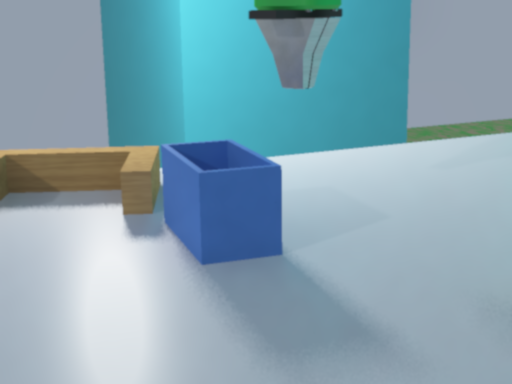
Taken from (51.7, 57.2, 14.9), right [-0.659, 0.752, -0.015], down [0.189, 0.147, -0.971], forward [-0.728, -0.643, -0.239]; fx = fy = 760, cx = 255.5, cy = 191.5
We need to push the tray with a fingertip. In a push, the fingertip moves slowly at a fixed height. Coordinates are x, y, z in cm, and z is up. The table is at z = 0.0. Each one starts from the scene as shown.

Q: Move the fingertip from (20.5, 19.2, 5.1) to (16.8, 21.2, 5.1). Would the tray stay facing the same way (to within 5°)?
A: No.

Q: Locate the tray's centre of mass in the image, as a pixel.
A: (218, 202)

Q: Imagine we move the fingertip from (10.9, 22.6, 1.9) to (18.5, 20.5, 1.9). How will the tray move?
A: It slides, and turns counterclockwise by about 60° (seen from above).

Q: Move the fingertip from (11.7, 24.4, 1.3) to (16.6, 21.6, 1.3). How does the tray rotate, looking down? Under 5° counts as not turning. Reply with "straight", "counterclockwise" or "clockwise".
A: counterclockwise

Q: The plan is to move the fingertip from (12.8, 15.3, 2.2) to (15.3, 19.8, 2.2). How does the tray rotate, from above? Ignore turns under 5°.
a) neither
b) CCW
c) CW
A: a
